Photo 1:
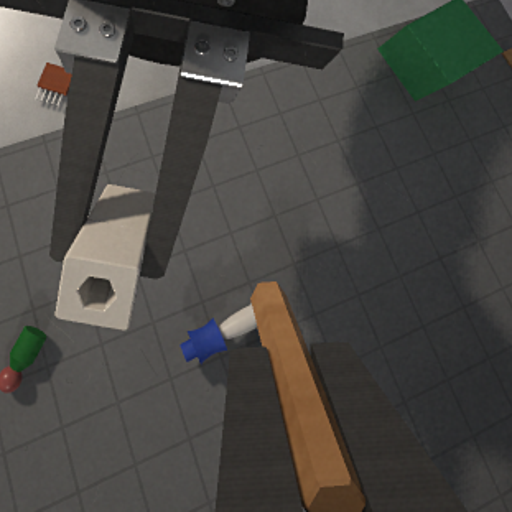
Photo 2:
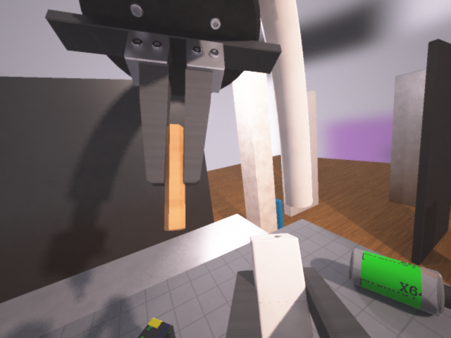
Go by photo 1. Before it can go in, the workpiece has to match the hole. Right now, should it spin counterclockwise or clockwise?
clockwise
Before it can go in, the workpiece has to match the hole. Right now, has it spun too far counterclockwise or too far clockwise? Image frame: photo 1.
counterclockwise
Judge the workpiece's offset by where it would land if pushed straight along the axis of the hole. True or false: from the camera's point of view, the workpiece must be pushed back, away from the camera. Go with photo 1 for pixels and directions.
True
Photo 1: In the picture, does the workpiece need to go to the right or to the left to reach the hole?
It needs to go to the left.
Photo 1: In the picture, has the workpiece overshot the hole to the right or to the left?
It has overshot to the right.
